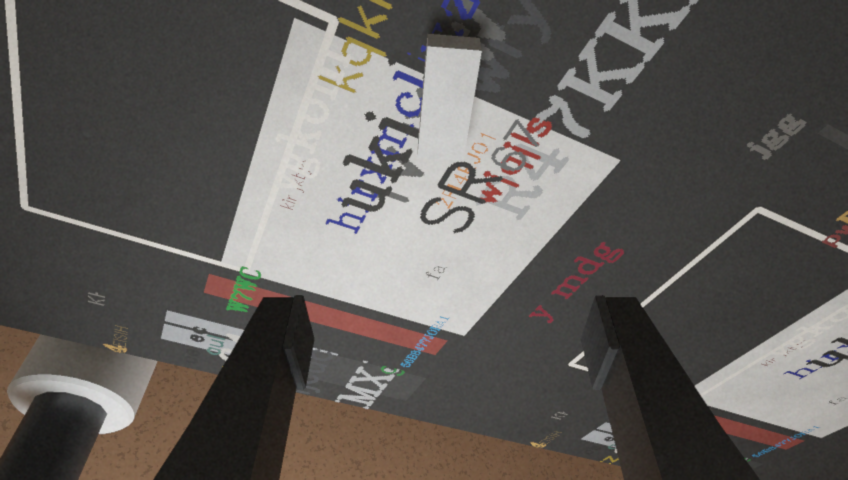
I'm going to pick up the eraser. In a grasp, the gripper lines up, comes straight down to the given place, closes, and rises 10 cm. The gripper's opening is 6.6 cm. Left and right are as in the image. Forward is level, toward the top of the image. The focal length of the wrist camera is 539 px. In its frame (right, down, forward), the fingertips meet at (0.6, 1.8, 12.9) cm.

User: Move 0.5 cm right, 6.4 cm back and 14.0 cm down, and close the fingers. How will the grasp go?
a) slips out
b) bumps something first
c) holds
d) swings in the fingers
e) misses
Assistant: e

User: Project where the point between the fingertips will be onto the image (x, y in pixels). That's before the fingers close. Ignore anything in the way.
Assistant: (446, 171)
